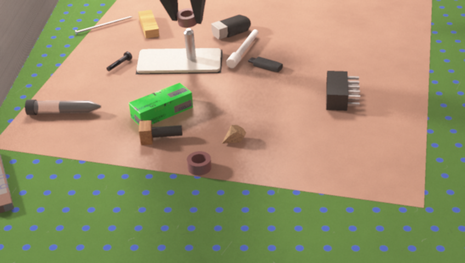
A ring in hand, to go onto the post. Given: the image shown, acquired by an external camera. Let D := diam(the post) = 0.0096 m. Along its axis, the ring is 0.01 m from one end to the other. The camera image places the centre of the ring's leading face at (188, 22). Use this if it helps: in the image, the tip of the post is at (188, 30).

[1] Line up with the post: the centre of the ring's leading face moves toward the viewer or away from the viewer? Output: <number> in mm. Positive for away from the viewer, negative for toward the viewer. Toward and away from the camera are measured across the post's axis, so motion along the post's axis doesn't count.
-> -1.2
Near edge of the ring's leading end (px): (188, 27)
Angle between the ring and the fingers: 9°
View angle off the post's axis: 52°
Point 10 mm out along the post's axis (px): (187, 22)
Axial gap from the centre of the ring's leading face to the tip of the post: 8.5 mm
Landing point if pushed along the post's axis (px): (188, 29)
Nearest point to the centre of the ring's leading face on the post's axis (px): (187, 23)
